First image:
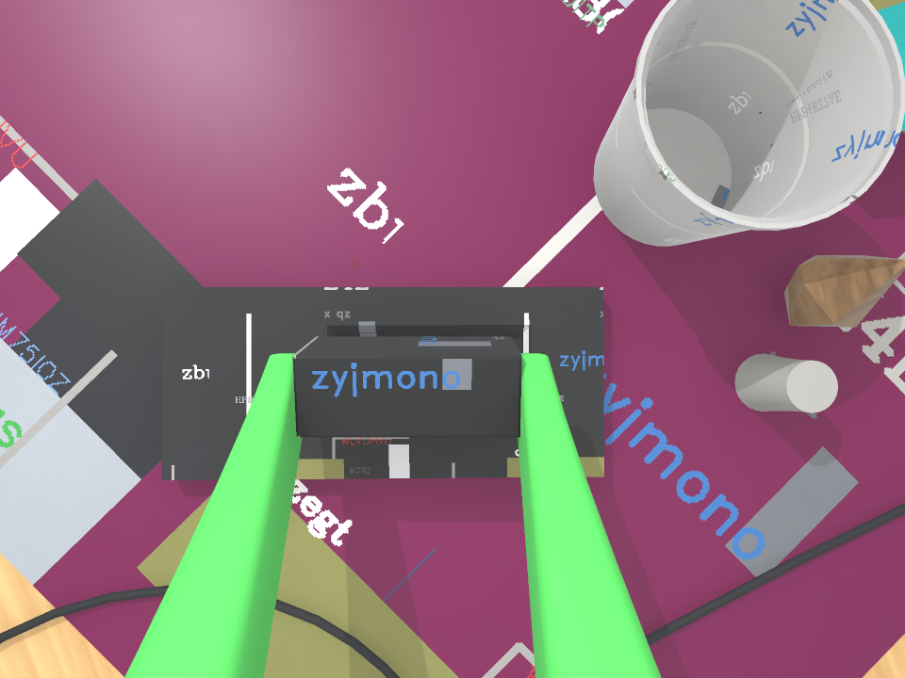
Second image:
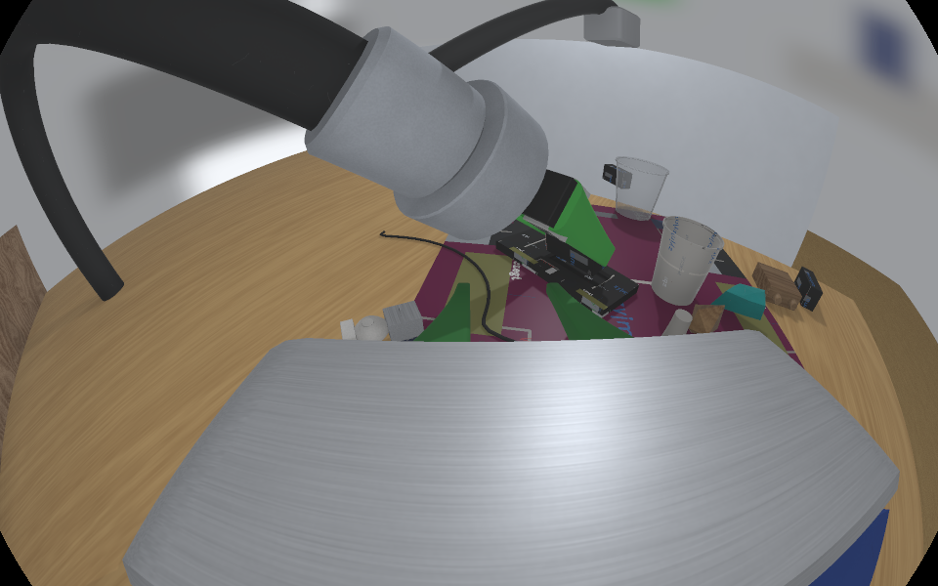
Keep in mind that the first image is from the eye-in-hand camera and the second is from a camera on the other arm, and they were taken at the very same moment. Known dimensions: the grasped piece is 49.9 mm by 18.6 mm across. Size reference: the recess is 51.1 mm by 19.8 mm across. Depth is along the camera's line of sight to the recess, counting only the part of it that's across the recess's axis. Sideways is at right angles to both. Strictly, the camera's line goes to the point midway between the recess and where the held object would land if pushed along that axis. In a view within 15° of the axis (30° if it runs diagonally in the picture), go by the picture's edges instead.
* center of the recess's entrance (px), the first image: (429, 369)
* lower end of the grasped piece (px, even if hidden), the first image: (414, 371)
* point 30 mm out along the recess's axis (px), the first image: (429, 372)
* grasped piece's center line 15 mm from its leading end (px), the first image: (410, 385)
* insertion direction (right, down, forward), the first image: [-0.03, 0.01, 1.00]
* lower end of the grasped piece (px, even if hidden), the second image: (575, 257)
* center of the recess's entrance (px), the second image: (578, 266)
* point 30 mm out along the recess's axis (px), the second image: (585, 233)
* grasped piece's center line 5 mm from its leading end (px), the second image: (576, 252)
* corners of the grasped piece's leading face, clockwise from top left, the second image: (547, 250), (560, 241), (606, 265), (592, 276)
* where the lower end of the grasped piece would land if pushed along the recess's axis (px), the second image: (574, 263)
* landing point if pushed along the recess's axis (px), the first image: (414, 370)
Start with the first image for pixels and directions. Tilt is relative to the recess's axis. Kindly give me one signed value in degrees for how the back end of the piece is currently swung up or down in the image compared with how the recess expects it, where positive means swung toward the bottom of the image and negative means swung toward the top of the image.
+11°
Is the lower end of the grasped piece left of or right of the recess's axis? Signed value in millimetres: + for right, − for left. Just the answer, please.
-4.1
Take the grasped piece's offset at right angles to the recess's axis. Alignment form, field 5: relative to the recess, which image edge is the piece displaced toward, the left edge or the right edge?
Left edge
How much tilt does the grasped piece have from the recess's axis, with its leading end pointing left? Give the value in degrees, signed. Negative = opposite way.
-1
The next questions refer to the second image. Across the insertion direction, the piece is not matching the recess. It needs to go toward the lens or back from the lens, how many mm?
Toward the lens, 1.9 mm.
